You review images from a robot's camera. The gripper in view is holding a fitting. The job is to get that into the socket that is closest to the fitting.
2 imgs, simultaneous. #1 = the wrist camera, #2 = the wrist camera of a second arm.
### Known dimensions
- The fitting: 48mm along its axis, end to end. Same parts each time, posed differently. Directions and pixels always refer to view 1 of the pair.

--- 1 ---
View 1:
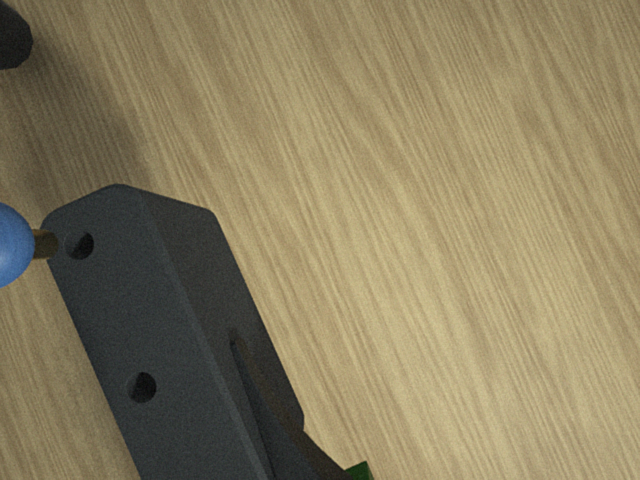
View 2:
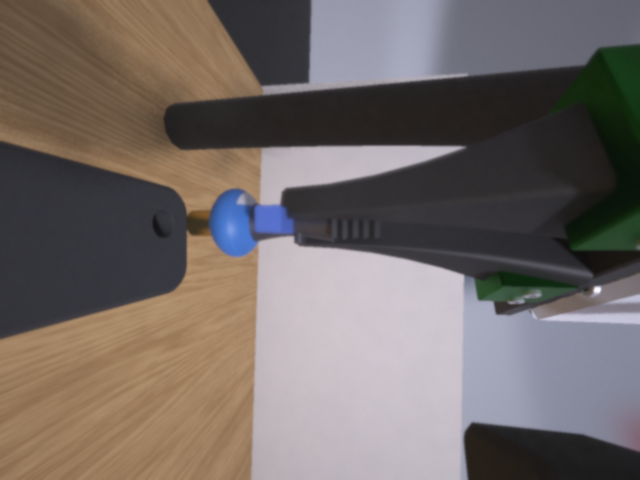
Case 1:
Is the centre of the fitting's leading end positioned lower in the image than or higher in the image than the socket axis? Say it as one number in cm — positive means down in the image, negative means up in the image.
0.00

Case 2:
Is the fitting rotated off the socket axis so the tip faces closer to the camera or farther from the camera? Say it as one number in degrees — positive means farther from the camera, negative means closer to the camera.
0.0
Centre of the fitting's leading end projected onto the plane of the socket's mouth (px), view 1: [78, 244]

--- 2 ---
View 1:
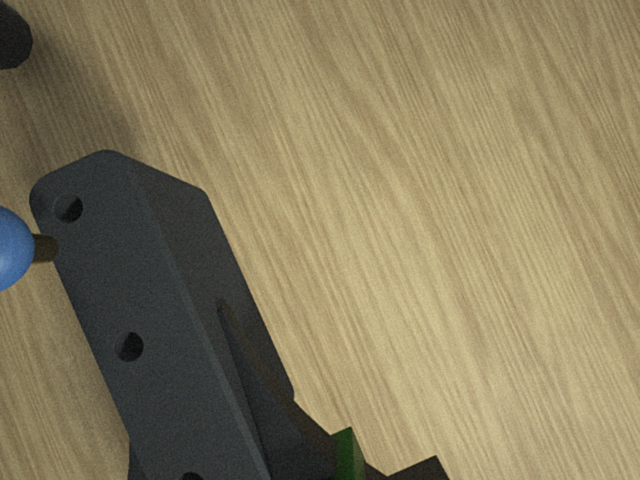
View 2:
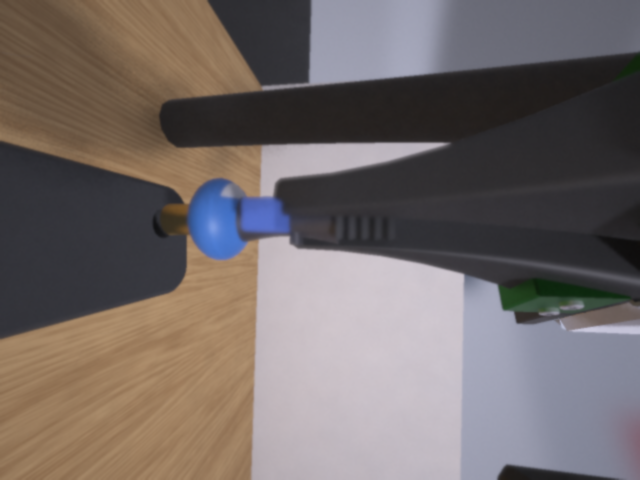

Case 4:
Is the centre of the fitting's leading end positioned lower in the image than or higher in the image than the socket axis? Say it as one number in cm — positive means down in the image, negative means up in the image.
1.04

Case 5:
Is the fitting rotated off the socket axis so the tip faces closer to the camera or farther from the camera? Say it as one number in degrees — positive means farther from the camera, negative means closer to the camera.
0.0
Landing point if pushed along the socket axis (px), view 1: [84, 248]

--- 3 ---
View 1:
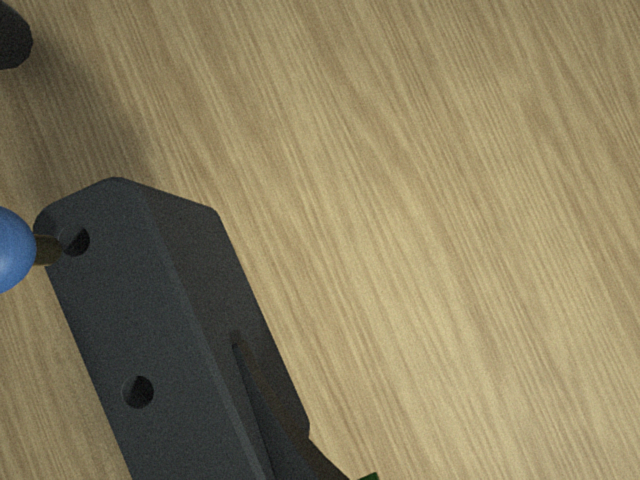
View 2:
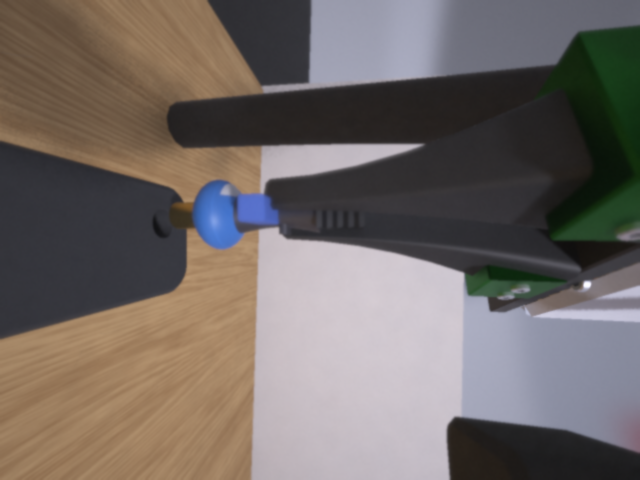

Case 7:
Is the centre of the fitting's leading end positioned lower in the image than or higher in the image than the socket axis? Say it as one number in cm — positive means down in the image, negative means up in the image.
0.24

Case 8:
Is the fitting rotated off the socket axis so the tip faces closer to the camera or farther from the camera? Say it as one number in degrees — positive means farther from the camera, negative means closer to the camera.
-1.2
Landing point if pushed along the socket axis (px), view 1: [69, 250]

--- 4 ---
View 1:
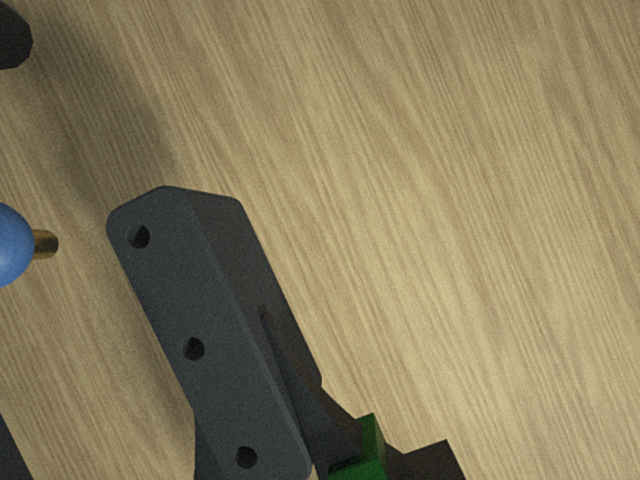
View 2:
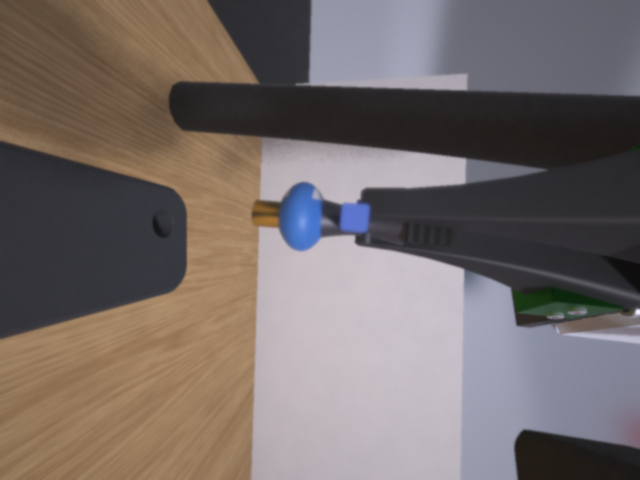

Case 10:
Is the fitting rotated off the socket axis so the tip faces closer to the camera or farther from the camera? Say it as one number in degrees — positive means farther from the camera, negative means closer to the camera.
3.9
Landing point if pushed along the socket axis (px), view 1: [129, 236]

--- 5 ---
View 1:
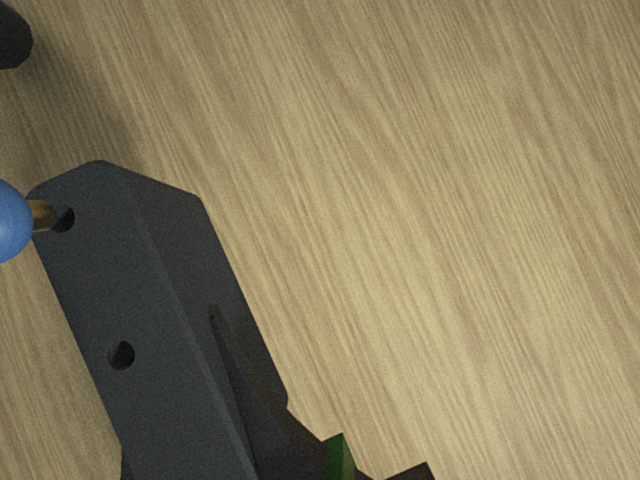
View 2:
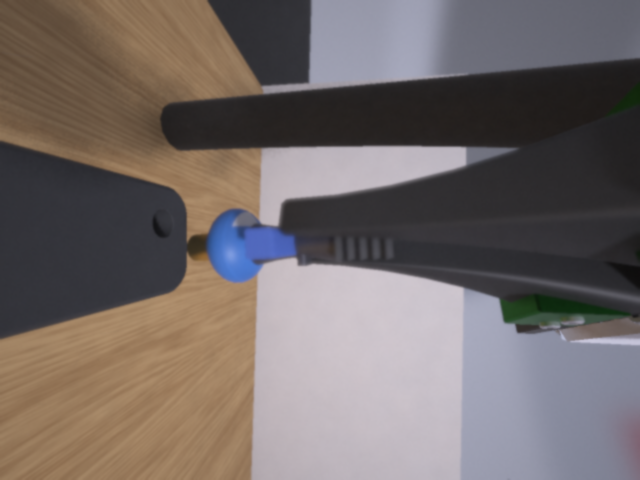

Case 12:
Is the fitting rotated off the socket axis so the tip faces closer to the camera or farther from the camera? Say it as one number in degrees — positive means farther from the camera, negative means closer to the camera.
1.4
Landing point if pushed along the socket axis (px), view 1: [86, 219]

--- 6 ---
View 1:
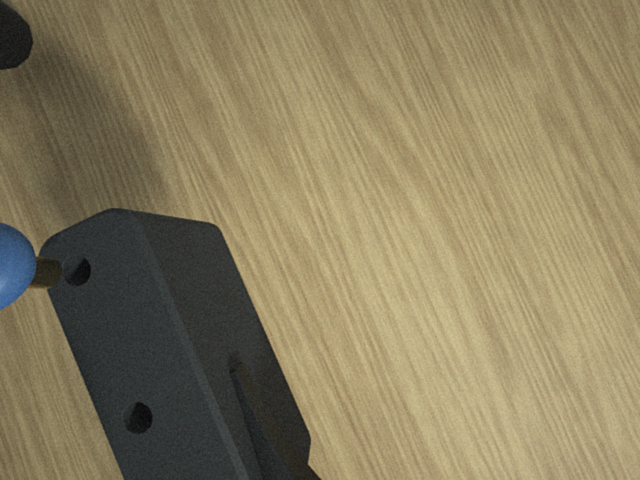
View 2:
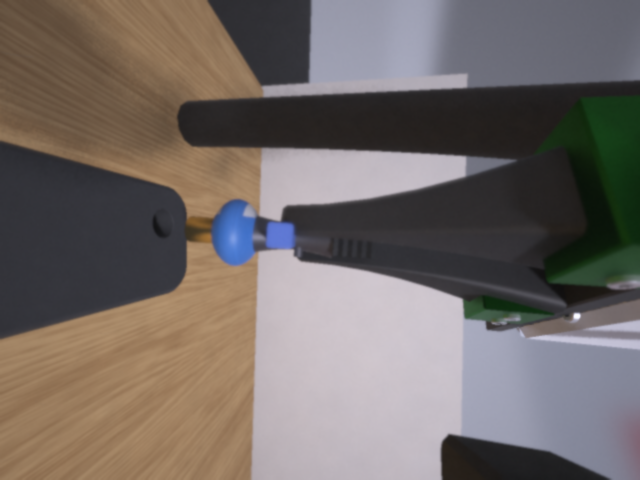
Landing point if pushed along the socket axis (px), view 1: [82, 270]
